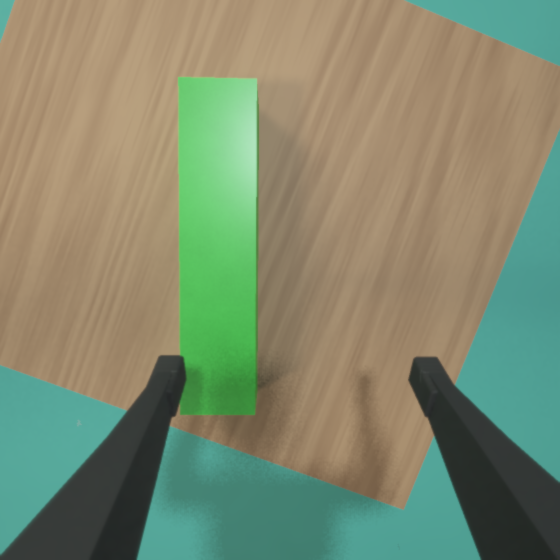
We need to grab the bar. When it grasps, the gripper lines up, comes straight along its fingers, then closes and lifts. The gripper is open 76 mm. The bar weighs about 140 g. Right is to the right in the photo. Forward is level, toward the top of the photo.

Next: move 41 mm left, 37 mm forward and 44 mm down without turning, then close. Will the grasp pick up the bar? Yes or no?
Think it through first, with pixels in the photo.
Open fingertips: (115, 258) and (285, 260)
Their height above the table: 29 mm
Way in: clear.
The fingers overlap it by 5 mm from their tips.
Width at the pads: 33 mm
Once gripped, the pads press on it head-on.
Weight: about 140 g
Center of mass: (222, 251)
The pads can hold that.
Answer: Yes
